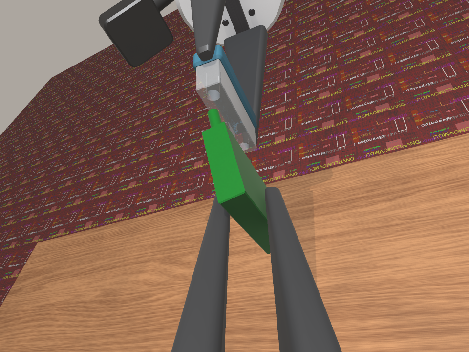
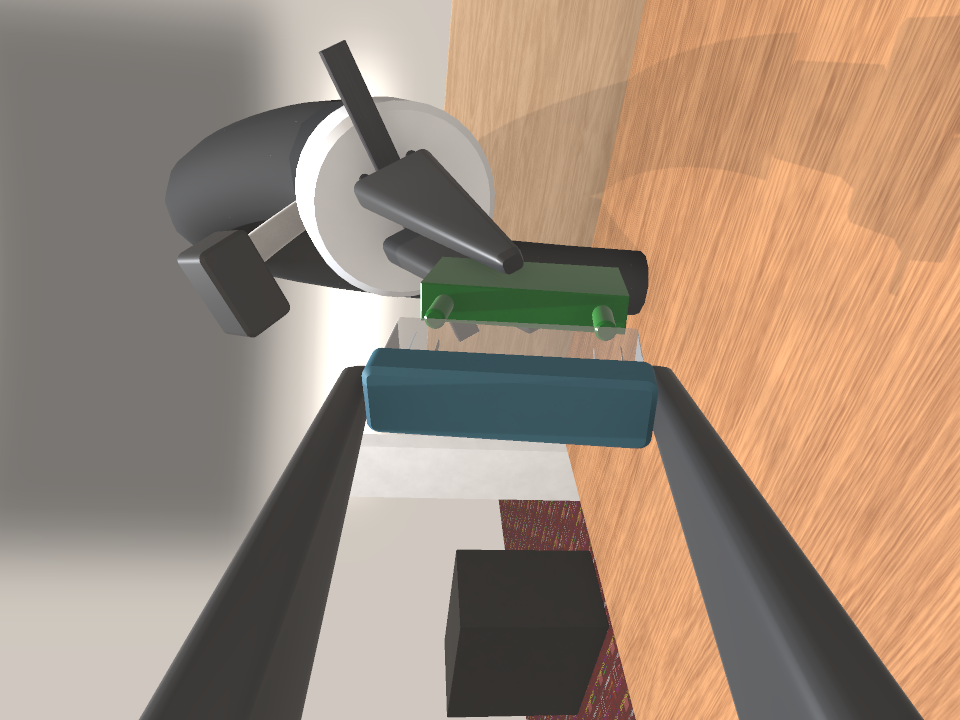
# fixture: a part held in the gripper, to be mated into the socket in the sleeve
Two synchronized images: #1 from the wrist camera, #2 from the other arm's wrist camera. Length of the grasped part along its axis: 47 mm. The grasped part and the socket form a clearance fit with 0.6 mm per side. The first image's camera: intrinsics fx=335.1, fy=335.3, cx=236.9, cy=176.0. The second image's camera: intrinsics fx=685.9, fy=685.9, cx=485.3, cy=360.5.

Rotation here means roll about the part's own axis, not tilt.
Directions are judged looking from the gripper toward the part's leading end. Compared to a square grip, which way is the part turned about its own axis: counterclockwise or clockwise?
Counterclockwise
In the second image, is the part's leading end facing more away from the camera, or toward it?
Toward
